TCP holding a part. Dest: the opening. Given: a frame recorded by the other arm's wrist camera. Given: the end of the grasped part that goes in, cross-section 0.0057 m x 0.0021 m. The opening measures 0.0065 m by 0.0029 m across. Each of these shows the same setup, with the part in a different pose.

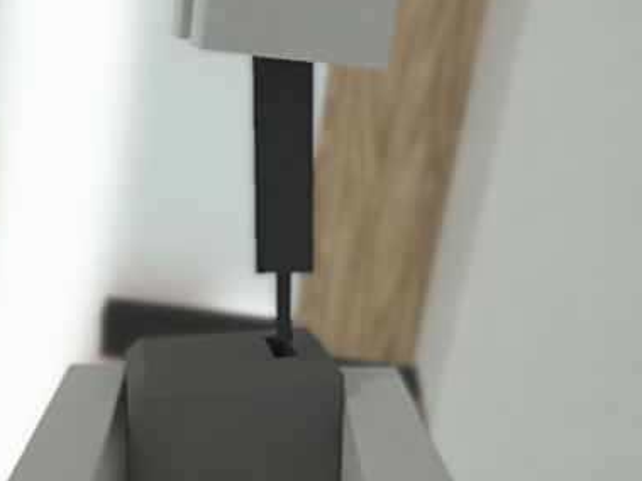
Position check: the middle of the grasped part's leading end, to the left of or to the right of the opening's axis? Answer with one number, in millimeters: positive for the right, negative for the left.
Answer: +0.5
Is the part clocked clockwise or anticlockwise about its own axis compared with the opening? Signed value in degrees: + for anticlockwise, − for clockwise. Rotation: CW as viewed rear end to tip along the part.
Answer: -12
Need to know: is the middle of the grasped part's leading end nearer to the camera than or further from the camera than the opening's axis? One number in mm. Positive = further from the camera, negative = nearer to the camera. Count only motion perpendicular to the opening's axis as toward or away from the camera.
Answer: -2.4

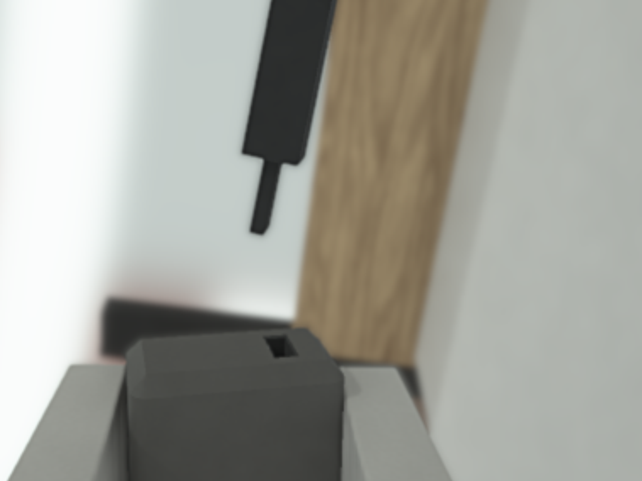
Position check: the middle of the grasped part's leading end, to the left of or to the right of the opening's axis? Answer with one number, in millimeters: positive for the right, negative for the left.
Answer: -3.0
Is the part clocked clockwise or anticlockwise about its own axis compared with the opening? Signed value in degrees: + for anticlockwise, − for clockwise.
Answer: -22
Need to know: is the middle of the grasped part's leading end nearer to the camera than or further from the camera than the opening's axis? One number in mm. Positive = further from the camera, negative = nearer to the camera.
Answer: -0.6

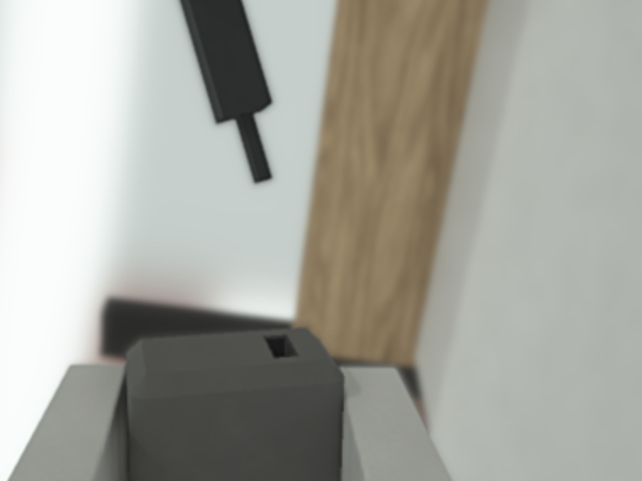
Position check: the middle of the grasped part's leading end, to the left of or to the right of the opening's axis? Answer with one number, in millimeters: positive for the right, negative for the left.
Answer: -2.6
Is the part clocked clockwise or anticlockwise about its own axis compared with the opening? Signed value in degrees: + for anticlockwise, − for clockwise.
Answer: 0
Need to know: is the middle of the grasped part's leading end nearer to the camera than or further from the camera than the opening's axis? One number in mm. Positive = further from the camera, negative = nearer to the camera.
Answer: +9.7

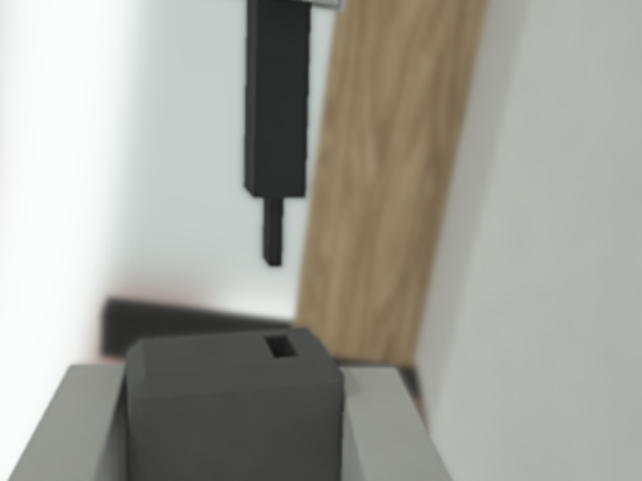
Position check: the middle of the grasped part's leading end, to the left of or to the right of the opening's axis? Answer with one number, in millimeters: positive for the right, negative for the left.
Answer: -1.3
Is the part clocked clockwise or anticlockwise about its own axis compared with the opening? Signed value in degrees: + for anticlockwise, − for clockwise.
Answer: -2
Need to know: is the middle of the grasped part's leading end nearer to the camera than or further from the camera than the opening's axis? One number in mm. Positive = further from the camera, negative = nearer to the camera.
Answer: +7.2

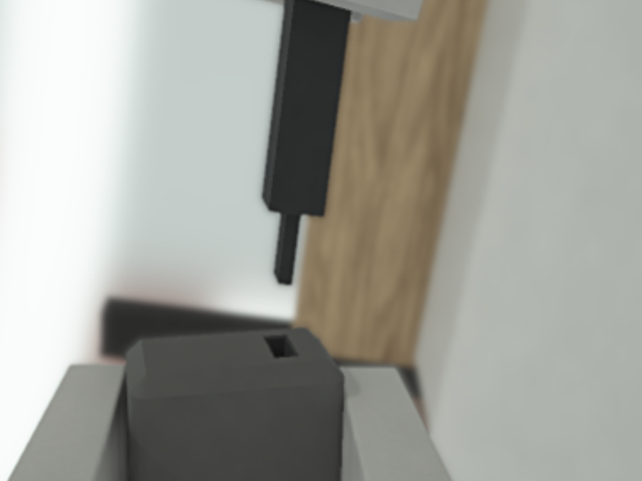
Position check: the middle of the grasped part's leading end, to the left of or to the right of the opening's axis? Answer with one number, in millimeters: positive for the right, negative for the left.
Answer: +0.2
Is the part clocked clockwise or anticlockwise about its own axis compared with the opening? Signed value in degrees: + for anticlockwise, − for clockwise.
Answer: -6
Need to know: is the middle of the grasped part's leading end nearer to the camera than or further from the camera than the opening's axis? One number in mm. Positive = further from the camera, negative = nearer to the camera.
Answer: +1.7

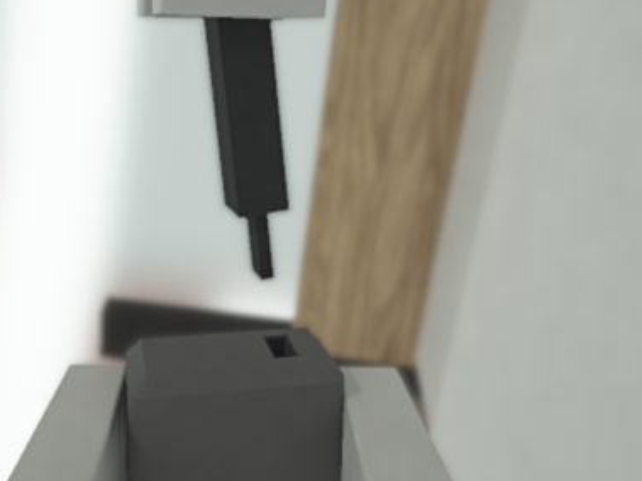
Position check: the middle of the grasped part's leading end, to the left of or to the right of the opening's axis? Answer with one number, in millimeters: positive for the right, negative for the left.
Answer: -2.6
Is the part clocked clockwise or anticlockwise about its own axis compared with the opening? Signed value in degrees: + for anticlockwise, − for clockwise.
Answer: +3
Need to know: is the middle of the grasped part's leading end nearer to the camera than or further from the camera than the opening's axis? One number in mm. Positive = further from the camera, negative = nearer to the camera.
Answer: +9.2

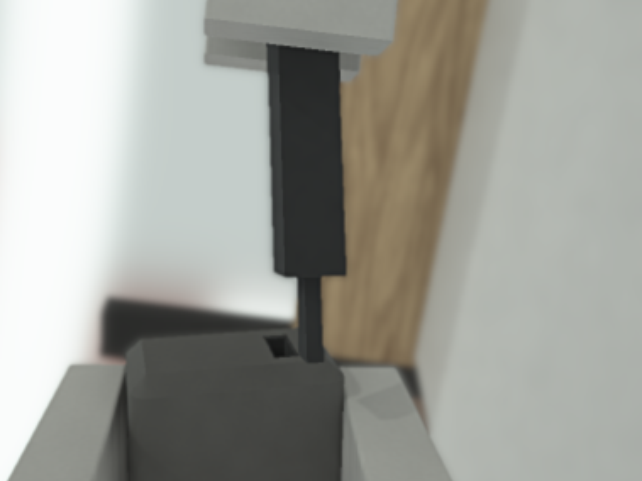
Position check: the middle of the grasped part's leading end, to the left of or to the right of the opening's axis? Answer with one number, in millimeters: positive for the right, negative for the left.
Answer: +4.0
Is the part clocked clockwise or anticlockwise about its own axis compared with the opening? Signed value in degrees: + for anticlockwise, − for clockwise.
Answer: -4
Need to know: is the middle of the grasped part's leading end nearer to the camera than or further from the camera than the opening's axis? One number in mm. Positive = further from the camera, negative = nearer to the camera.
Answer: -11.6

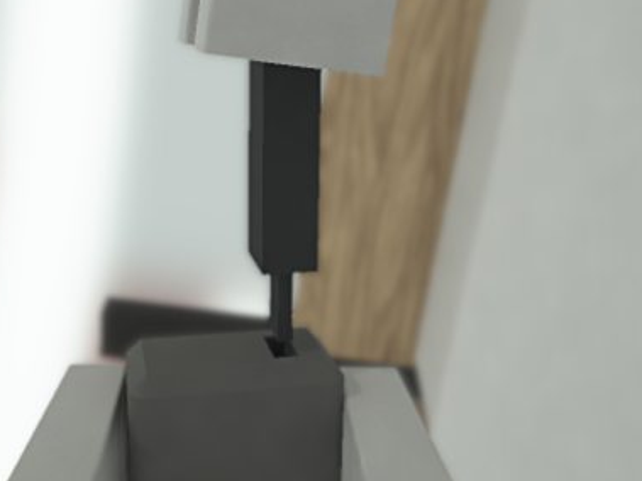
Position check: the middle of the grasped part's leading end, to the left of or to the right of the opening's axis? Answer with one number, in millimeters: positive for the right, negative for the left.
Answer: 0.0
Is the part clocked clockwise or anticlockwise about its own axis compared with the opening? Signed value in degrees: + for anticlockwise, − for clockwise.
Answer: 0
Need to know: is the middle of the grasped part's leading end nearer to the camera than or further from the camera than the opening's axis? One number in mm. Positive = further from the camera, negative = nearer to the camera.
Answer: 0.0
